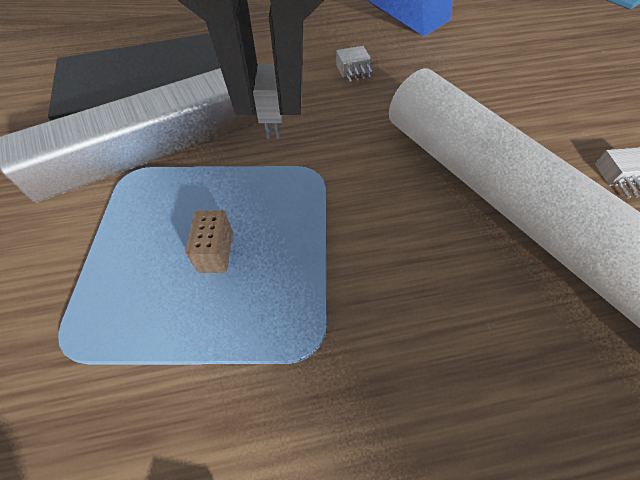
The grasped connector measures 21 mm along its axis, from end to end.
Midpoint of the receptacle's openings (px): (205, 231)
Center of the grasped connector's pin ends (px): (274, 127)
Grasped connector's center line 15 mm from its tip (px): (269, 92)
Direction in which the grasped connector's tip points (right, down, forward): [0.00, 0.54, 0.84]

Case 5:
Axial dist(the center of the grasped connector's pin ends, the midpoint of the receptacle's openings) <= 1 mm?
No
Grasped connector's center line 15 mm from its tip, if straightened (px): (269, 92)
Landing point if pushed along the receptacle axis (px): (276, 142)

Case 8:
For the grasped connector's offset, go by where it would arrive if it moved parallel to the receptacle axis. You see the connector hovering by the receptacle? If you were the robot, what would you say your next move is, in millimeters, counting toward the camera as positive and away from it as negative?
+33.5 mm

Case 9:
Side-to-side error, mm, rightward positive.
32.9 mm

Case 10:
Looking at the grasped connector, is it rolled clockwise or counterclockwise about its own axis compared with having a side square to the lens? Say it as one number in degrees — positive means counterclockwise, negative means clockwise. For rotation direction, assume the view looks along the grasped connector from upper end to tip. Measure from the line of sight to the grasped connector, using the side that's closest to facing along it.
-9.2

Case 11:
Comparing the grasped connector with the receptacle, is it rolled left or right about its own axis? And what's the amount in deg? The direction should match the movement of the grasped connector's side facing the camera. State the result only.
0.0 deg
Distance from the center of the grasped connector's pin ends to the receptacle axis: 46.9 mm
